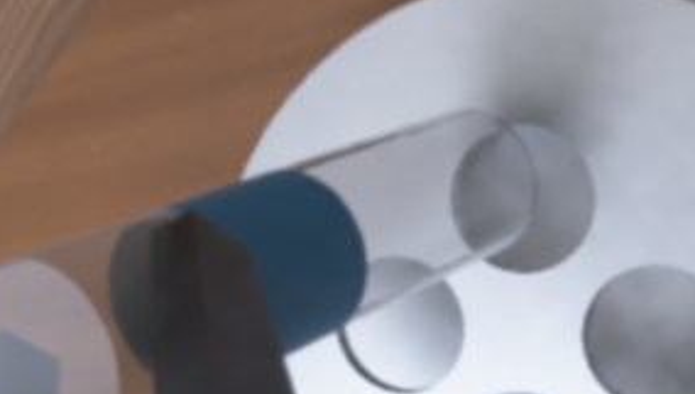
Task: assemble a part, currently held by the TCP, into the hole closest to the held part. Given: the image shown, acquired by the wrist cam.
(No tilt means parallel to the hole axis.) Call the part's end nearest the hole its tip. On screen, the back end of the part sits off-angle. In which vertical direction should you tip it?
Up
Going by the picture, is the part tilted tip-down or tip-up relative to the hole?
tip-up
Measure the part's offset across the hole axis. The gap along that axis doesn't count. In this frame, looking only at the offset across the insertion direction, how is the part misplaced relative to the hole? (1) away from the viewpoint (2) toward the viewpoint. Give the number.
1
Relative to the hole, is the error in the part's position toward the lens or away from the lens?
Away from the lens
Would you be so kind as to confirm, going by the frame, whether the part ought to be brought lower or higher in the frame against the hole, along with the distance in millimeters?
Lower, 3.4 mm
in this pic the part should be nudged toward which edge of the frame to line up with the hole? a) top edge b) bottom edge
b
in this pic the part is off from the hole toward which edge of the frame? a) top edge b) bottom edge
a
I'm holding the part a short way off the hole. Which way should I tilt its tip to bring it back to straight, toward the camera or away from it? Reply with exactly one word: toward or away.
away
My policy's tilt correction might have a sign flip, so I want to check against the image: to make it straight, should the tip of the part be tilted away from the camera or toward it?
The tip should be tilted away from the camera.
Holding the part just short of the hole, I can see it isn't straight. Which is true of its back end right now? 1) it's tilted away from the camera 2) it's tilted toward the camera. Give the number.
1
